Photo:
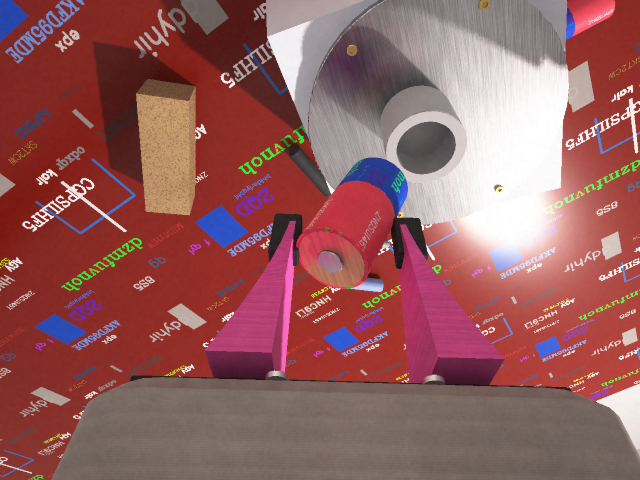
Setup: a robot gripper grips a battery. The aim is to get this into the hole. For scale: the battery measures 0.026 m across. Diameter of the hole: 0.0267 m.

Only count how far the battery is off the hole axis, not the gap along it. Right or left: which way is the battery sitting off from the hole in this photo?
left
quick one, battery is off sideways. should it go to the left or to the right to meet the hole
to the right
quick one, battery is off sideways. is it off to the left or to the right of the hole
to the left
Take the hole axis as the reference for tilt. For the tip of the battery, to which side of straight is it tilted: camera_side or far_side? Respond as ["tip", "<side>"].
["tip", "far_side"]
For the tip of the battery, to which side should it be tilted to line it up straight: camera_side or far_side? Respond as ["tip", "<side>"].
["tip", "camera_side"]
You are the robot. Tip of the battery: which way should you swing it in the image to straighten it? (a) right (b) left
b
